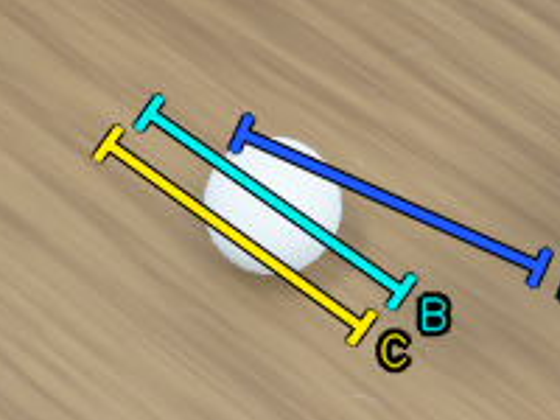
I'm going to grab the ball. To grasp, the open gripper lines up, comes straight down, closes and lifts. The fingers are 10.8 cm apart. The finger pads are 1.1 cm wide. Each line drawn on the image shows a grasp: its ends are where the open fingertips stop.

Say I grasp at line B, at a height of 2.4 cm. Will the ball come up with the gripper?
Yes.
